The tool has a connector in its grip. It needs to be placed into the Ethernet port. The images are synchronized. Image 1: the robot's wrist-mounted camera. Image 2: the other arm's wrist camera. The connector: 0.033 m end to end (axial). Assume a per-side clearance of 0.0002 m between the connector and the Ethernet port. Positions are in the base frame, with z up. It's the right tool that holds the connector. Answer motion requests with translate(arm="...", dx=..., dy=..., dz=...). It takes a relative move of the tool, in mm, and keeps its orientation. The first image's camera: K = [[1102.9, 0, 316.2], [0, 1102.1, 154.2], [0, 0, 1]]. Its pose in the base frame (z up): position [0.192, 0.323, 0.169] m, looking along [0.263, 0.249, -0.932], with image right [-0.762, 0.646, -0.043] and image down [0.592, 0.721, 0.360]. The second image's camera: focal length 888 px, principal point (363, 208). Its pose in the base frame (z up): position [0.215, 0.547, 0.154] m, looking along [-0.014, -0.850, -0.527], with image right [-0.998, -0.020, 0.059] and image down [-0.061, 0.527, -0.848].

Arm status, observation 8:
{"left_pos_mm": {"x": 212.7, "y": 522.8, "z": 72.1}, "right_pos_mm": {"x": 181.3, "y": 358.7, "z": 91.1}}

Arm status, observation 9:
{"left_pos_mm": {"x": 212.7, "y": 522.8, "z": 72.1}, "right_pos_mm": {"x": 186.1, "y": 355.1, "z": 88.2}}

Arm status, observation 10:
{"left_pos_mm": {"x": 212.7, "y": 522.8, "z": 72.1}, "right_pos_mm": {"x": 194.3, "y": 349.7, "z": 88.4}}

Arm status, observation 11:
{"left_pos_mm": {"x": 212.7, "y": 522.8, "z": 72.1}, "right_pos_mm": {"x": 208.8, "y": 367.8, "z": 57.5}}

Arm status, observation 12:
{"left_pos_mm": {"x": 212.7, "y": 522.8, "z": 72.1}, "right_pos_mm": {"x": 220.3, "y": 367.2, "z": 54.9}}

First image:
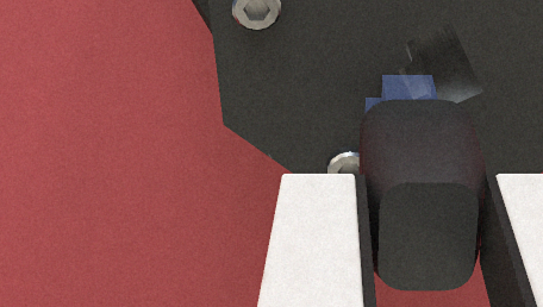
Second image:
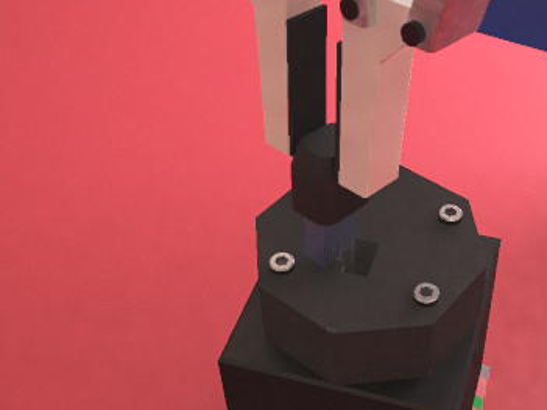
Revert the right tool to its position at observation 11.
translate(arm="right", dx=-11.5, dy=0.6, dz=2.6)
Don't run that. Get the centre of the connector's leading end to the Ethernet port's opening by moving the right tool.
translate(arm="right", dx=-7.7, dy=-1.2, dz=-2.1)
